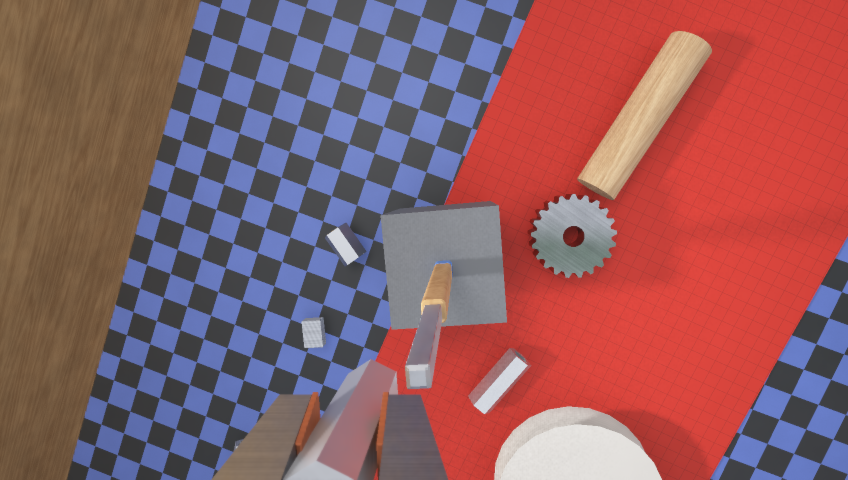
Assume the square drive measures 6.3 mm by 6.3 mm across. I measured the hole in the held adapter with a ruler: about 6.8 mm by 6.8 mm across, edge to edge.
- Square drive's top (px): (417, 378)
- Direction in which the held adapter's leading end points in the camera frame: [0.08, -0.11, 0.99]
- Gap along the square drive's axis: 4 mm
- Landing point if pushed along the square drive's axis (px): (376, 379)
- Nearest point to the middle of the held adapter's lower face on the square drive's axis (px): (416, 384)
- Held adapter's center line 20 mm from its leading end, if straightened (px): (355, 425)
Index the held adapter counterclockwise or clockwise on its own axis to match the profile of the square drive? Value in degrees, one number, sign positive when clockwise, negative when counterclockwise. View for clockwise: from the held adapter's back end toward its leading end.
-1
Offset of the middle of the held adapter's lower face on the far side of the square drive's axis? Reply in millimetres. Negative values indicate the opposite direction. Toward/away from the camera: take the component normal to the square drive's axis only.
4
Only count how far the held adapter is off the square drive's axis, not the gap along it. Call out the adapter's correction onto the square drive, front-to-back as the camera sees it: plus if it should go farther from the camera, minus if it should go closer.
-4 mm
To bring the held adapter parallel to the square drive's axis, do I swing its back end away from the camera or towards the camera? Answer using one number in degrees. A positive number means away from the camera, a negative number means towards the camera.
0
